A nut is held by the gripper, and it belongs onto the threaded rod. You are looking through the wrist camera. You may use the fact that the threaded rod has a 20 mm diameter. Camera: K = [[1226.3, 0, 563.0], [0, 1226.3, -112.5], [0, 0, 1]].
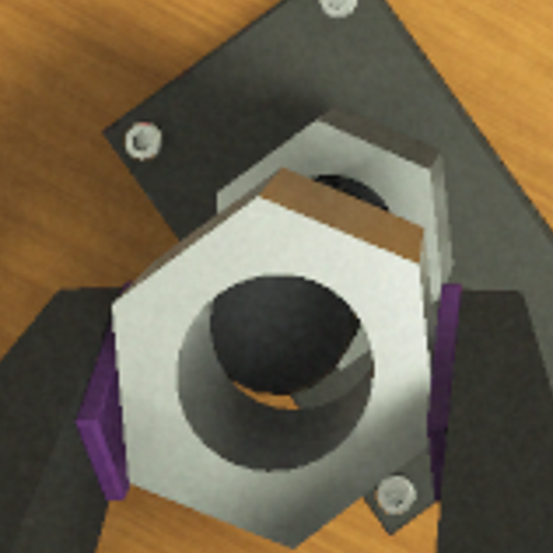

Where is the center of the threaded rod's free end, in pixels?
(275, 315)

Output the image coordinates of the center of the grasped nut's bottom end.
(298, 321)

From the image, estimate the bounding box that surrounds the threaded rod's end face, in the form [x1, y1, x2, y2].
[201, 240, 350, 391]

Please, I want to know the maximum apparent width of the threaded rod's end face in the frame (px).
151 px

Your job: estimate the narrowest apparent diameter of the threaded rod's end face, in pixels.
148 px

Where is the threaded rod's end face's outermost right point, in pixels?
(350, 315)

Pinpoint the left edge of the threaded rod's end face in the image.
(200, 315)

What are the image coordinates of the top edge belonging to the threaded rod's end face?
(276, 240)

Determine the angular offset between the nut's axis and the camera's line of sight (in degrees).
18.6°

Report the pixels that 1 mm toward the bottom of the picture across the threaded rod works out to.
8.4

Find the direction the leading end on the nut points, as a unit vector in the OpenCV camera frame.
[-0.08, 0.04, 1.00]

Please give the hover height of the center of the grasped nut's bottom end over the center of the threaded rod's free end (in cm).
0.24 cm

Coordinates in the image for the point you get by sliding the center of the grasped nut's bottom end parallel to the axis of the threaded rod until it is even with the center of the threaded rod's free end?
(302, 315)

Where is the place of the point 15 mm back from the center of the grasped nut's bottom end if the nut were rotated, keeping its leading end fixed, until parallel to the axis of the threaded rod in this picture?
(267, 366)

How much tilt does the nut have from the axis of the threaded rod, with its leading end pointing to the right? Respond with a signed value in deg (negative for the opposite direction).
-4.4
